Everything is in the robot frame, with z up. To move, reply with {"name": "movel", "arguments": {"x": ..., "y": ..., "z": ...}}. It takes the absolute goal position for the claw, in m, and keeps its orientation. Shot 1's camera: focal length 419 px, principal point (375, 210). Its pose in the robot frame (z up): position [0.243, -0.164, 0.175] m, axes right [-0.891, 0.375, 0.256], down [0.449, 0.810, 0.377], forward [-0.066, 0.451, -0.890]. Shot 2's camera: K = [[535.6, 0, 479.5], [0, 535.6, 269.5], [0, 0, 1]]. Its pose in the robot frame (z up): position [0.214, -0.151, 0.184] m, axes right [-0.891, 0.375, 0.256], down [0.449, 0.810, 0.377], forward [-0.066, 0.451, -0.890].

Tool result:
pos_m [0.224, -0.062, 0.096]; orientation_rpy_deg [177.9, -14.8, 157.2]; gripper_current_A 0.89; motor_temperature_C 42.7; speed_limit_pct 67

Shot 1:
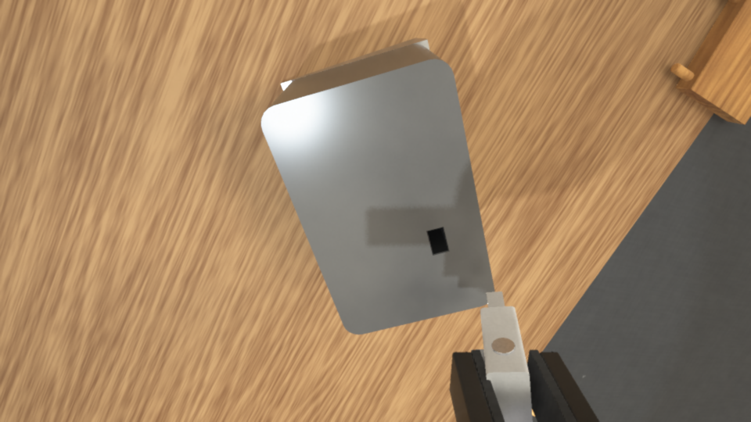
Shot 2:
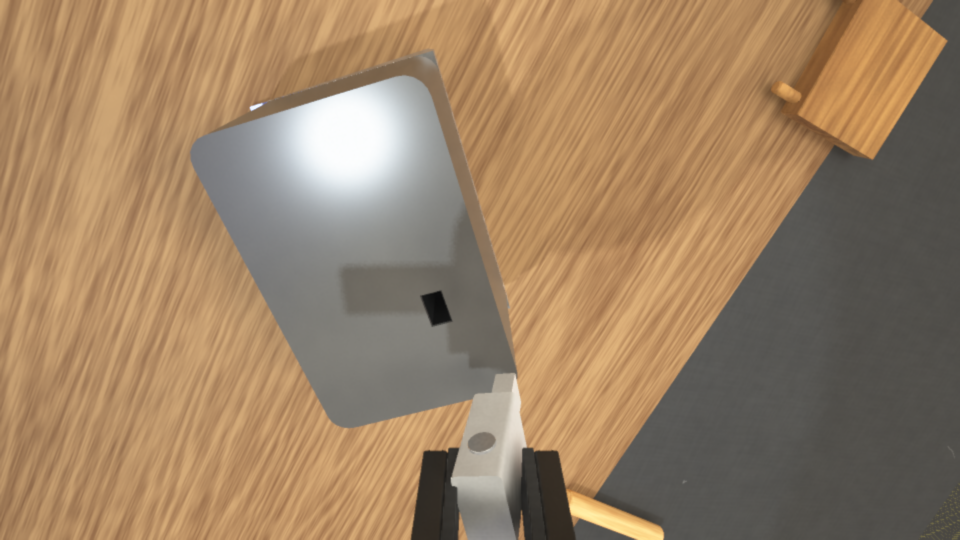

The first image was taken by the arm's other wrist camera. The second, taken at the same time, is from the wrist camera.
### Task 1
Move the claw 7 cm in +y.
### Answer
{"name": "movel", "arguments": {"x": 0.224, "y": 0.008, "z": 0.096}}
